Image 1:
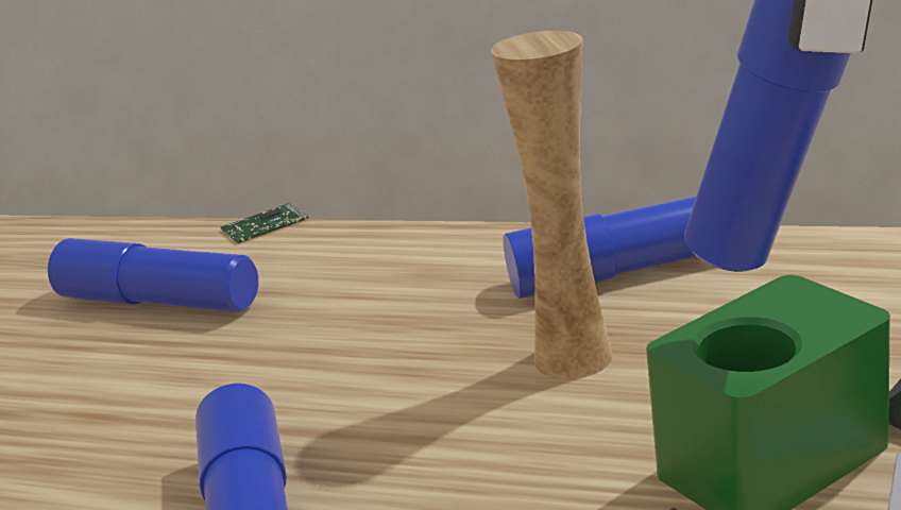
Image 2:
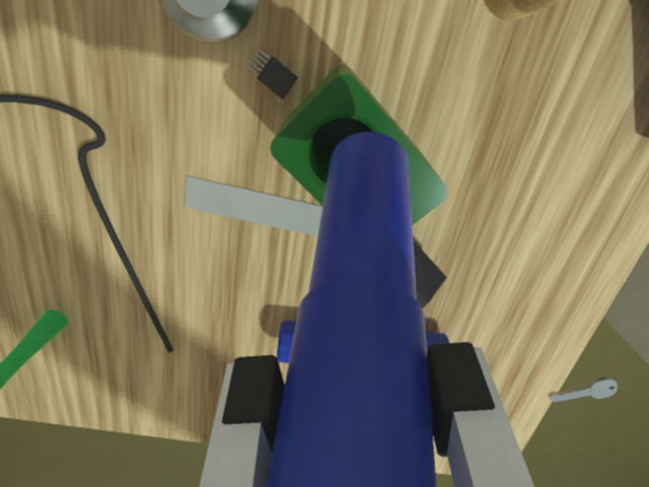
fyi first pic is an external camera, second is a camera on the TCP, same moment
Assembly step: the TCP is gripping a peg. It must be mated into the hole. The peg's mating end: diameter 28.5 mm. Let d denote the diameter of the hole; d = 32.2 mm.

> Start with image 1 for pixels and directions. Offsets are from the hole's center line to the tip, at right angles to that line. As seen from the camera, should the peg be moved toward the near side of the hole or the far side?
near
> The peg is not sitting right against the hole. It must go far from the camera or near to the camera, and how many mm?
Near to the camera, by 8.2 mm.
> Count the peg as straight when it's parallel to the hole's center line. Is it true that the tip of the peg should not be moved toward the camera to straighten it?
No
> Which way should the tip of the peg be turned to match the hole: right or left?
Right
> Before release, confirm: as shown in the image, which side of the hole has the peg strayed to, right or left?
Left
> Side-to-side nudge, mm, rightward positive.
5.9 mm
